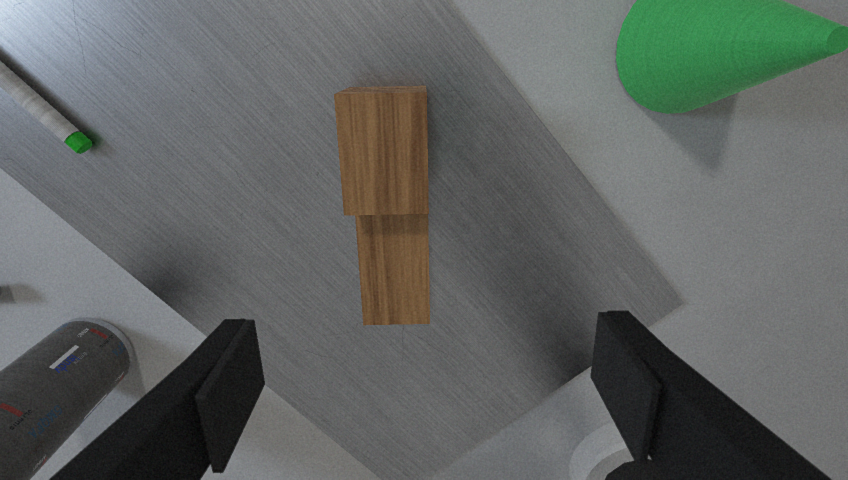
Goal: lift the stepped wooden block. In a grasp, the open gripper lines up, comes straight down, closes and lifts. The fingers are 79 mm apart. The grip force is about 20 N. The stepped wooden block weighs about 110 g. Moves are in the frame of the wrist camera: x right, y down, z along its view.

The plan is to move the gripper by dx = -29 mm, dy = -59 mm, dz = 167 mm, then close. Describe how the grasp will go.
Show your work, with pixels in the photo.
Open fingertips: [307, 184] and [443, 181]
Their height above the table: 11 mm
Way in: clear.
The fingers overlap it by 40 mm from their tips.
Width at the pads: 43 mm
Once gripped, the pads press on it head-on.
Weight: about 110 g
Center of mass: [389, 181], 5 mm horizontally from the middle of where it's gripped
The pads can hold that.
Answer: It's held firmly, and lifts cleanly.
